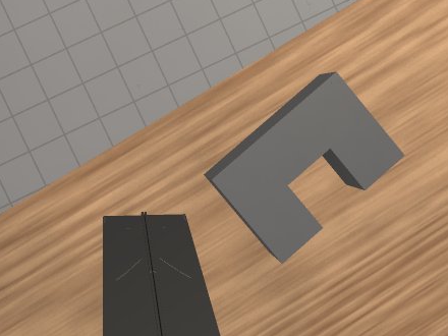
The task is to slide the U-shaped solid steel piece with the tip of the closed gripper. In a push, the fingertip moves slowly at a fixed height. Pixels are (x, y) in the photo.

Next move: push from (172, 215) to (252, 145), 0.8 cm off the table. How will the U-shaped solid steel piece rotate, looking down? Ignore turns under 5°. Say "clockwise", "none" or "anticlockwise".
clockwise
